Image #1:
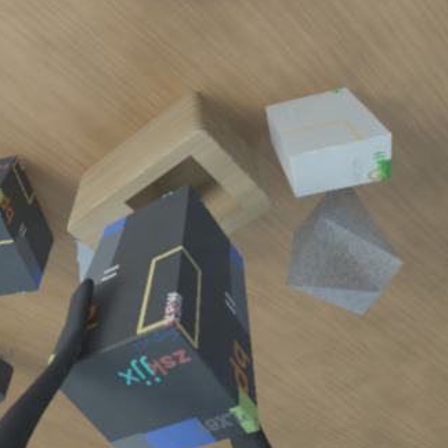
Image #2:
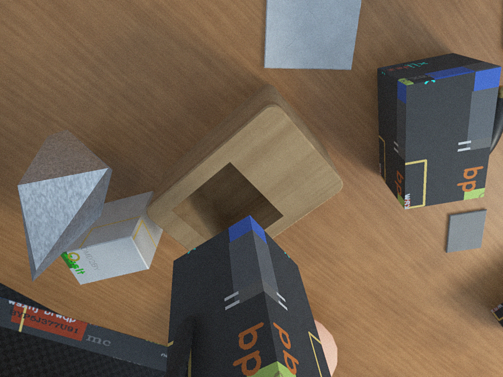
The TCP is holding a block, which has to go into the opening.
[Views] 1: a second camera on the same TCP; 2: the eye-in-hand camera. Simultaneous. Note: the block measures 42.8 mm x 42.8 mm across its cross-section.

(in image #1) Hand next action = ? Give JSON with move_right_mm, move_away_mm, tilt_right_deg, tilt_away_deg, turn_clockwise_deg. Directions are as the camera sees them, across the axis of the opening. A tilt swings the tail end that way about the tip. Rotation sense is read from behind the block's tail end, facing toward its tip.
{"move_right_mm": 5.6, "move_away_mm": 7.5, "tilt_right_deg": 6, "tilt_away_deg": 8, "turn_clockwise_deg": -7}
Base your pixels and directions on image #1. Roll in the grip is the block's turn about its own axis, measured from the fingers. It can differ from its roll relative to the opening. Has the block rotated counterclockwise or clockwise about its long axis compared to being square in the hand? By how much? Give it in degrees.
23° clockwise
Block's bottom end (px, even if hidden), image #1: (174, 241)
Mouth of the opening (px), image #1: (184, 205)
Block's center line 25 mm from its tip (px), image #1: (168, 282)
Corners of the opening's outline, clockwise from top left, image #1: (123, 202), (190, 154), (244, 209), (179, 249)
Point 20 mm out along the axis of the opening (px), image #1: (186, 233)
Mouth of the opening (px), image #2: (227, 213)
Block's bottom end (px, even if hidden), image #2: (237, 262)
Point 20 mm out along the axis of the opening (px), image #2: (225, 234)
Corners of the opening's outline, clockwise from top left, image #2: (171, 210), (229, 161), (283, 215), (226, 257)
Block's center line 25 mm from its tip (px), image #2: (243, 306)
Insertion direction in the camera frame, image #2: [-0.01, -0.48, 0.88]
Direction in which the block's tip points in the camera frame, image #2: [-0.13, -0.59, 0.80]
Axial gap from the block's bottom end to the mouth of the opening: 33 mm
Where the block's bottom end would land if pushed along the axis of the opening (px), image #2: (239, 223)
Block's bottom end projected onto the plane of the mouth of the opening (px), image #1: (172, 194)
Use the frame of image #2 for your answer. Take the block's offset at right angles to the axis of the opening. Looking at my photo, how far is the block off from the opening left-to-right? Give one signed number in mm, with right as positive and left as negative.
+7 mm
